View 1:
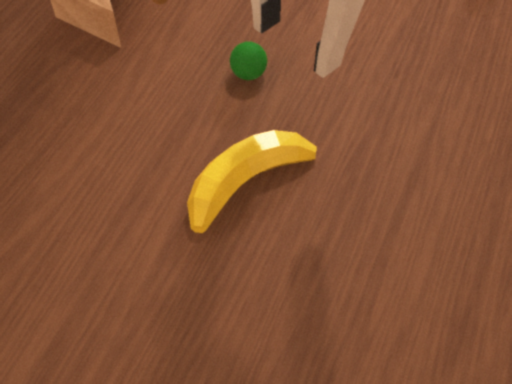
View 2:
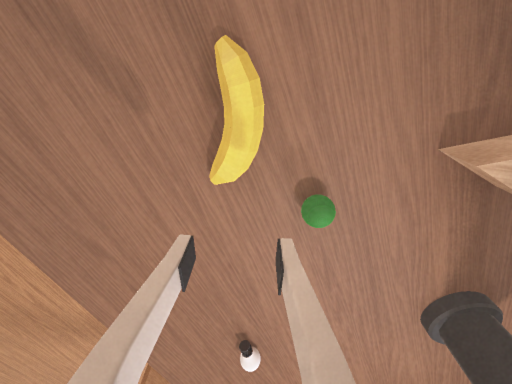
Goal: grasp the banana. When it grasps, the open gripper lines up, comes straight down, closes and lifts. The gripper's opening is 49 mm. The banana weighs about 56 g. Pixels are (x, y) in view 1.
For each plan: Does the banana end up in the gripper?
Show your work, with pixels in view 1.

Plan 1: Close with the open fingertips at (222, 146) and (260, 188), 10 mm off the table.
Way in: clear.
The fingers overlap it by 17 mm from their tips.
Width at the pads: 32 mm
Once gripped, the pads press on it head-on.
Weight: about 56 g
Center of mass: (244, 167), 5 mm horizontally from the middle of where it's gripped
The pads can hold that.
Answer: Yes
